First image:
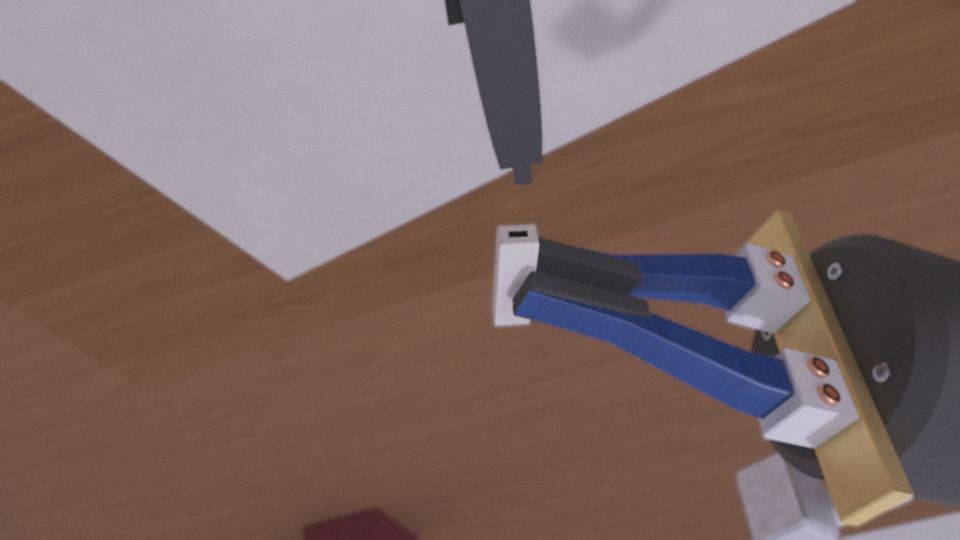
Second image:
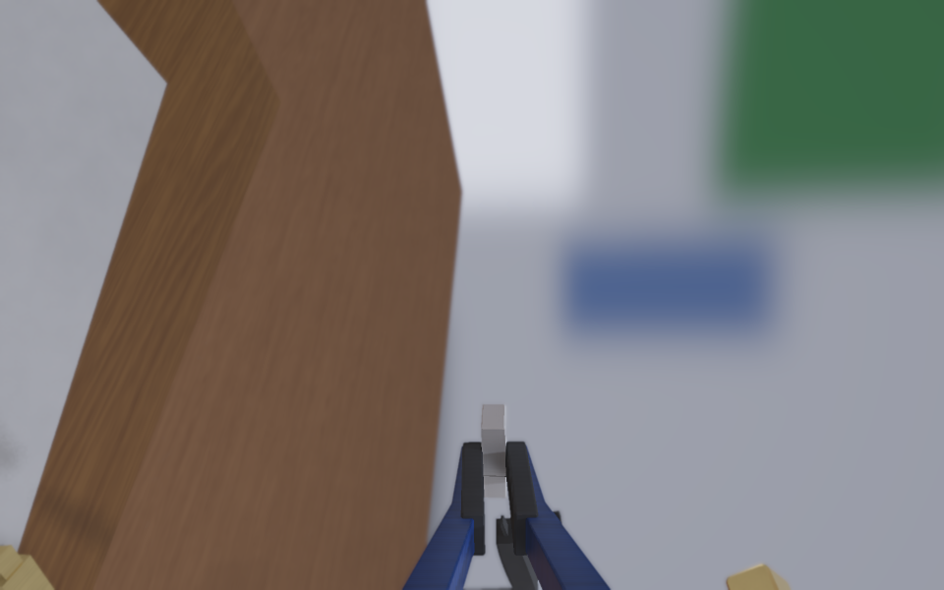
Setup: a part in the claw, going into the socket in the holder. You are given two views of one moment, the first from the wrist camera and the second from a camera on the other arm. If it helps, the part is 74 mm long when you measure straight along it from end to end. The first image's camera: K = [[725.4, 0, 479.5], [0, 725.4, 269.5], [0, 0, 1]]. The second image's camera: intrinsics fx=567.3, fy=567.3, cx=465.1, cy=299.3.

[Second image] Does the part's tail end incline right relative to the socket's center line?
yes

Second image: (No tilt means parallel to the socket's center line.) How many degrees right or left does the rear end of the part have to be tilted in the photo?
9° left.

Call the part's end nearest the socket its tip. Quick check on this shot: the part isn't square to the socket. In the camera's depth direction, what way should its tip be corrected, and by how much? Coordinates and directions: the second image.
Away from the camera, 10°

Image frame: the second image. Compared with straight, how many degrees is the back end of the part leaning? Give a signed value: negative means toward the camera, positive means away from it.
+10°

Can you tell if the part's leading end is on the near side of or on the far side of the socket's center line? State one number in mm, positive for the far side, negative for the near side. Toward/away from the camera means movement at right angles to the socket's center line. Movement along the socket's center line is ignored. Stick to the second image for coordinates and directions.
0

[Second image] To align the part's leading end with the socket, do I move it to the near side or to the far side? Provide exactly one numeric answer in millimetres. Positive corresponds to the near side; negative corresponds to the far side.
0

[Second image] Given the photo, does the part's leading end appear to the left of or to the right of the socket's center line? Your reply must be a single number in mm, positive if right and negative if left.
1

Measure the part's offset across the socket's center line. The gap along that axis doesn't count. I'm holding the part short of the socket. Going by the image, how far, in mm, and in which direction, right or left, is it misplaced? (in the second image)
1 mm, right

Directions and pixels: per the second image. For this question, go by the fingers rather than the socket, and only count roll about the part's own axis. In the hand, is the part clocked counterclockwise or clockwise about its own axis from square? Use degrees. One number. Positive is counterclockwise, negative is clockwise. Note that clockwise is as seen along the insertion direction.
5
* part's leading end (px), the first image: x=524, y=183
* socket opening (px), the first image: x=518, y=234
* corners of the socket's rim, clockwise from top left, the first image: x=508, y=231, x=526, y=230, x=527, y=236, x=509, y=237
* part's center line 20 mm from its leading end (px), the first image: x=513, y=117
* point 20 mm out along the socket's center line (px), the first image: x=524, y=168
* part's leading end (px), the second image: x=501, y=518
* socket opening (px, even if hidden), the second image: x=495, y=485
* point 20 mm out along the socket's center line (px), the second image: x=496, y=523
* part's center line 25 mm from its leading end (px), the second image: x=512, y=547
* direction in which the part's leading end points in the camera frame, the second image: [-0.20, -0.67, -0.71]
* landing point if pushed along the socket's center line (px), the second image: x=500, y=486
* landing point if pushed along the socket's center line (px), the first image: x=518, y=238

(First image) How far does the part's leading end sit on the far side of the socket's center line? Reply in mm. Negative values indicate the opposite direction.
-1

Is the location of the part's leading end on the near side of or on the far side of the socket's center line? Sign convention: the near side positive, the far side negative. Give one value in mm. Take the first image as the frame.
1
